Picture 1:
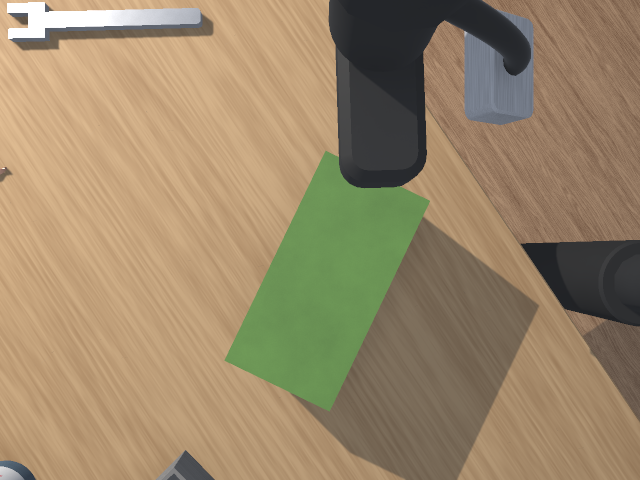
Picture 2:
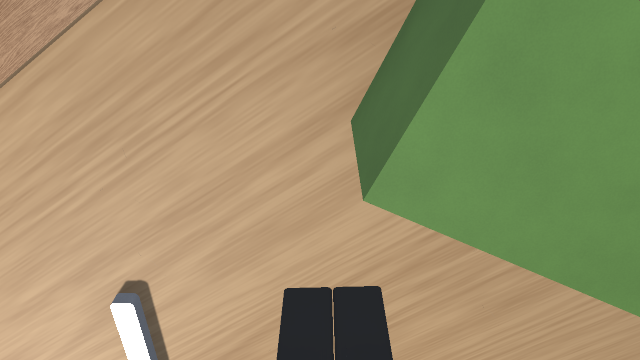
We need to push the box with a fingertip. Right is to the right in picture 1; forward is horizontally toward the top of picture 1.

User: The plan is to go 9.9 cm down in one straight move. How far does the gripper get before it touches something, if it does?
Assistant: All the way
